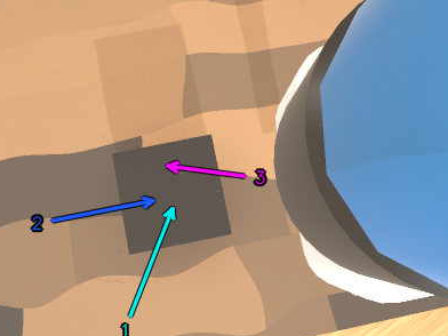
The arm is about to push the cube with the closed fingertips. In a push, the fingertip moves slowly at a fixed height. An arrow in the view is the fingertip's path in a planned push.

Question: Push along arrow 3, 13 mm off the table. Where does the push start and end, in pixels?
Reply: From (244, 176) to (168, 165)

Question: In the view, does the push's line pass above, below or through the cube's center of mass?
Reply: Above it

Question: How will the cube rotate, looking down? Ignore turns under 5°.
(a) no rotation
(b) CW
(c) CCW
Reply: c
